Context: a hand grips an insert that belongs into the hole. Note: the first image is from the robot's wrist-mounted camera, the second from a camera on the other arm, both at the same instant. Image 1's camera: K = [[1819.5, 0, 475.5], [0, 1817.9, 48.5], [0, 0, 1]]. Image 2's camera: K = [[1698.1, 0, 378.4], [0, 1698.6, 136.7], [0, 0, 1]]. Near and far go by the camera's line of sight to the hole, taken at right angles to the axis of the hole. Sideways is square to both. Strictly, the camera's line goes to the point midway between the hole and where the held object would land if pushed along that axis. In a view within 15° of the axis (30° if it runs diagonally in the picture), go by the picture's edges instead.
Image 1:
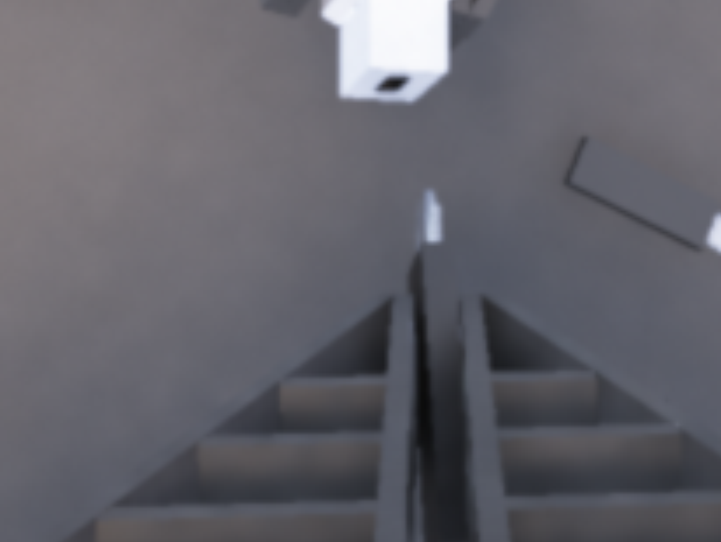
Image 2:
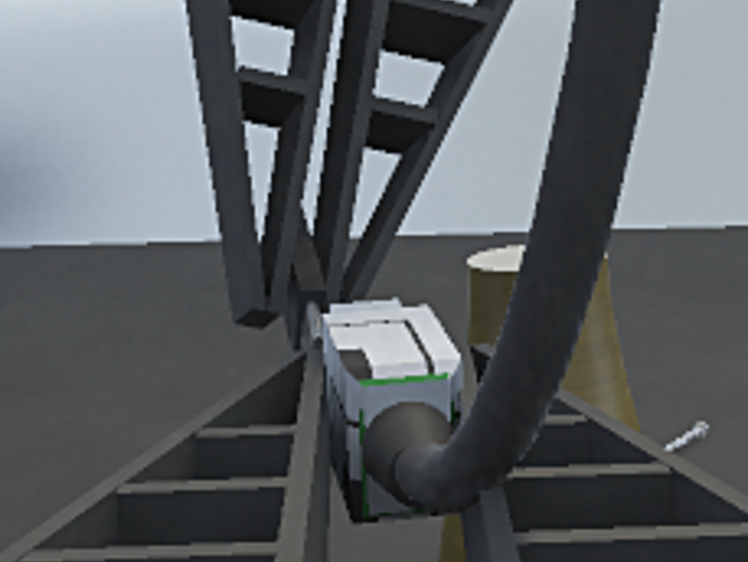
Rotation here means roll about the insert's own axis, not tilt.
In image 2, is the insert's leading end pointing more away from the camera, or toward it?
toward
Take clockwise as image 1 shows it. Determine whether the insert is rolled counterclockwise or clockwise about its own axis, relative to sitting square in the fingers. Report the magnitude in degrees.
9.6° clockwise
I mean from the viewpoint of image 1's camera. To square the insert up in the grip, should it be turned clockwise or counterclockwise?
counterclockwise
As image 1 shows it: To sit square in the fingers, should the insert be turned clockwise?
no
